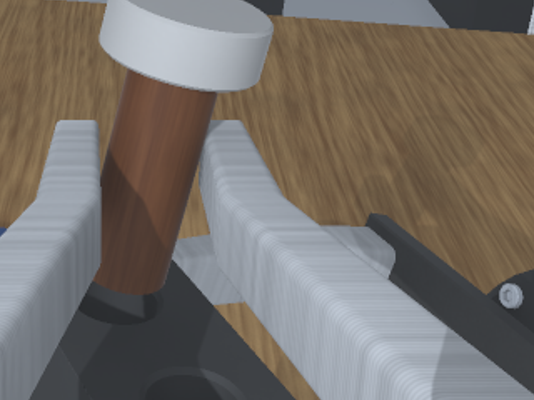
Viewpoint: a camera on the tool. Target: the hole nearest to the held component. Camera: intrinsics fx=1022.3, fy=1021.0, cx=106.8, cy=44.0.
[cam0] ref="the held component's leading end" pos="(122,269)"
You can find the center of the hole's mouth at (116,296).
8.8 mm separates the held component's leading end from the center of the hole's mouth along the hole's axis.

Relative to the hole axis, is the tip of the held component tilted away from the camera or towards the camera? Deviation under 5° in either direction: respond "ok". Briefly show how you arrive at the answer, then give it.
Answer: Tip at (122,269)
30 mm back along its center line: (171,83)
If it were straight, that would be at (148,80)
The difference has a component of 1.0 px away from the camera
At about 2.54 px/mm, that's 1.0 / 2.54 = 0.4 mm
Its back end leans asin(0.4 / 30) = 1° that way, so its tip points towards the camera
Final answer: ok
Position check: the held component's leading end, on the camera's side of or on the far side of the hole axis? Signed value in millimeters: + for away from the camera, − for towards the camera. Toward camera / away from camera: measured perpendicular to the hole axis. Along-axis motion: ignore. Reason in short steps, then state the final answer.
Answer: Tip at (122,269), hole at (116,296)
Gap along the axis ≈ 8.8 mm
Pushed straight in, it lands at (115,320)
Its miss has a component of 23.2 px towards the camera
Scale that way ≈ 3.67 px/mm
Offset = 23.2 / 3.67 = 6.3 mm
Final answer: -6.3
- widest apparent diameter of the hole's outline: 85 px
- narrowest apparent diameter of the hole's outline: 47 px
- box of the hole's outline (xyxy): [73, 273, 158, 321]
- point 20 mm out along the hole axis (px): (132,182)
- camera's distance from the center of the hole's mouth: 16.4 cm
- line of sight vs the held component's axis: 60°
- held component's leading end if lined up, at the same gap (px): (123,247)
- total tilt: 6°
